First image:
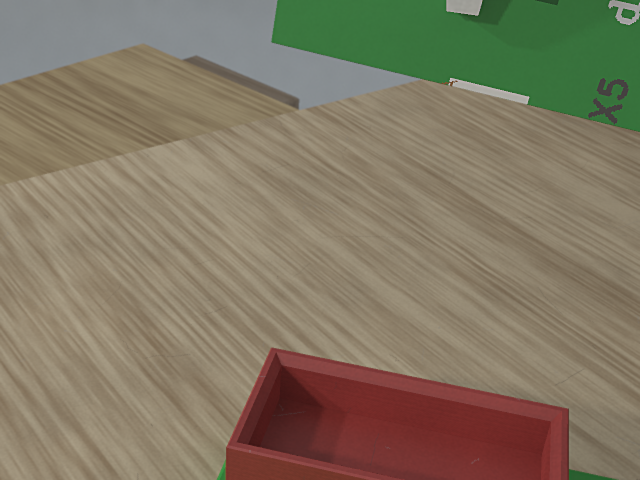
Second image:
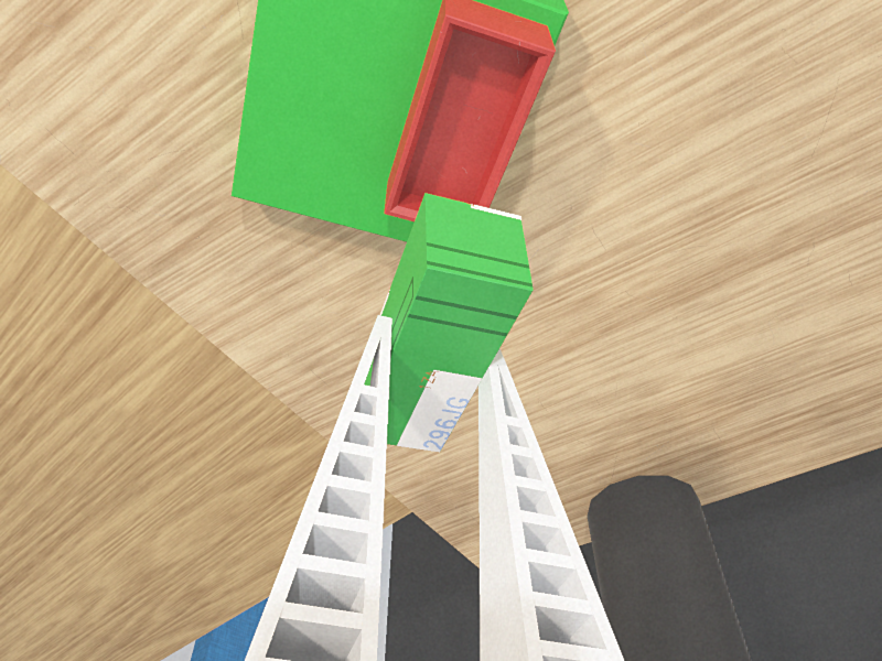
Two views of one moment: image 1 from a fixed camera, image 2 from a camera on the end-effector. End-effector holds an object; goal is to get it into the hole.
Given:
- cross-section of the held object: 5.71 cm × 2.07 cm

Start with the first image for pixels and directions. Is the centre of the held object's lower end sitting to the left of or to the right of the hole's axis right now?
left

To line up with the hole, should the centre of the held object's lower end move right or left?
right
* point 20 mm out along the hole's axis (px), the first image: (417, 355)
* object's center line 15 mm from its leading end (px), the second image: (433, 348)
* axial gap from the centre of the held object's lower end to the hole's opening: 87.5 mm

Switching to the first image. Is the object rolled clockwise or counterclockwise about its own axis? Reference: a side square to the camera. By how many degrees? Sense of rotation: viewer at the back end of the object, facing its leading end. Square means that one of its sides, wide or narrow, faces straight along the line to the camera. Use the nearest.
1 degree clockwise
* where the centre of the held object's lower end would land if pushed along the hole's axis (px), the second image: (434, 129)
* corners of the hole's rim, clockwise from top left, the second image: (453, 31), (539, 59), (470, 228), (396, 208)
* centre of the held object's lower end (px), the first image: (458, 66)
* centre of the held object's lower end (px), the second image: (432, 299)
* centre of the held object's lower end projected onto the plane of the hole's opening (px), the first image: (395, 456)

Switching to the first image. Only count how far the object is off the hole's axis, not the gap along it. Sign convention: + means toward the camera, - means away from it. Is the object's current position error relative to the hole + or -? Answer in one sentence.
The error is +.

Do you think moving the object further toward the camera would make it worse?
Yes
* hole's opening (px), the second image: (462, 139)
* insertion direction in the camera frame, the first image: [-0.07, 0.84, 0.53]

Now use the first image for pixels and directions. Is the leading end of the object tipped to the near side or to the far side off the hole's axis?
near side

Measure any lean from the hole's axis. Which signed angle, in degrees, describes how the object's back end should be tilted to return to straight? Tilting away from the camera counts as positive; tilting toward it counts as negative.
-3°
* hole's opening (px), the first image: (405, 426)
